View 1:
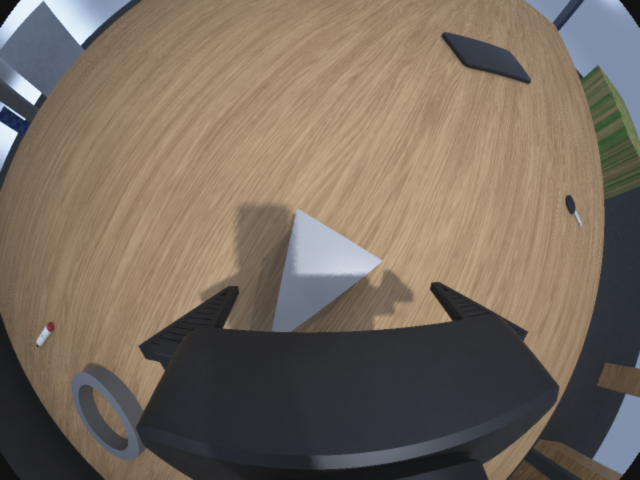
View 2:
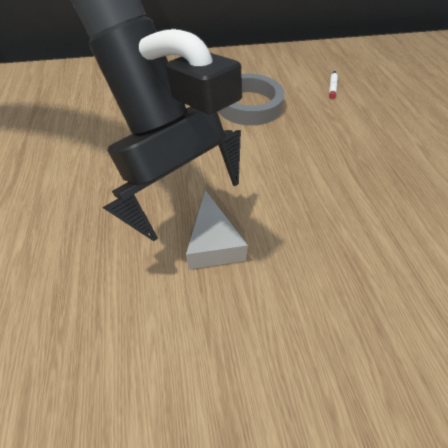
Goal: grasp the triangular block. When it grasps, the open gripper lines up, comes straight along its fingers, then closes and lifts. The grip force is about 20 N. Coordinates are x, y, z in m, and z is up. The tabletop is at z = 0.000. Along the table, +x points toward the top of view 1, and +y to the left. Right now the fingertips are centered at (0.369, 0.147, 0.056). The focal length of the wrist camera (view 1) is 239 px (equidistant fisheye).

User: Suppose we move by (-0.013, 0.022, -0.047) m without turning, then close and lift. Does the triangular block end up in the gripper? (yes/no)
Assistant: yes

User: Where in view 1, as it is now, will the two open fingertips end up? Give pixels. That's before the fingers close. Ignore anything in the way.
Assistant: (230, 304) and (368, 304)

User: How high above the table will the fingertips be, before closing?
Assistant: 0.009 m

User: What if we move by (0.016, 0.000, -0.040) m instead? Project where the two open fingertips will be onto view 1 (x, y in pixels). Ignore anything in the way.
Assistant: (258, 261) and (402, 259)

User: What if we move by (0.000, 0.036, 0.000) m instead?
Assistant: (175, 285) and (360, 289)

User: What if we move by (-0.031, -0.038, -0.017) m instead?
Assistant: (318, 346) and (468, 331)

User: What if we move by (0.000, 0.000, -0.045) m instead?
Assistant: (260, 285) and (400, 283)

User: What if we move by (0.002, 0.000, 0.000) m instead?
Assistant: (238, 285) and (430, 281)

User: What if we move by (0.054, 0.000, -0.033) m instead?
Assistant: (259, 201) and (402, 201)

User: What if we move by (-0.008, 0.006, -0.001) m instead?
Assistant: (227, 305) and (418, 302)
